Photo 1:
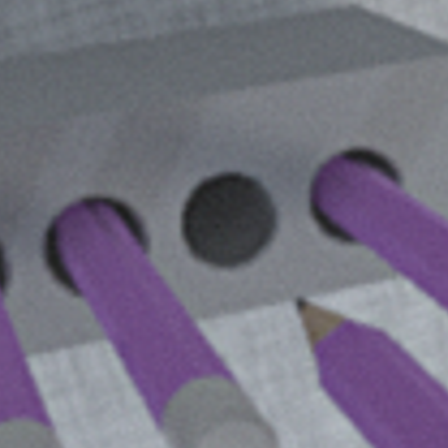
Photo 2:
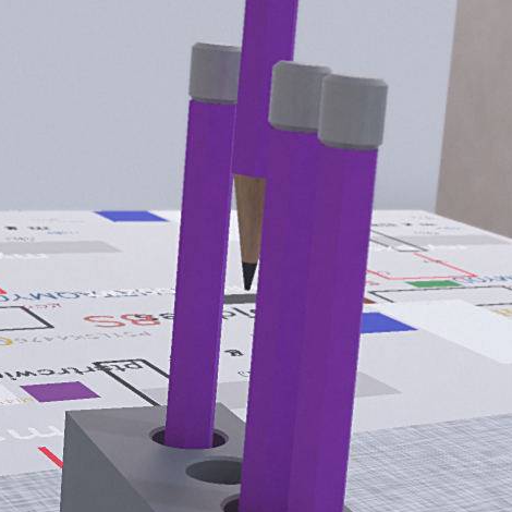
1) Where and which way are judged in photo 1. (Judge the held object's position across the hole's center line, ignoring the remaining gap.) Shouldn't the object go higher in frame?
Yes
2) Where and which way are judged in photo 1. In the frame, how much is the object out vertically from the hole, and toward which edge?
1.5 mm, toward the bottom edge
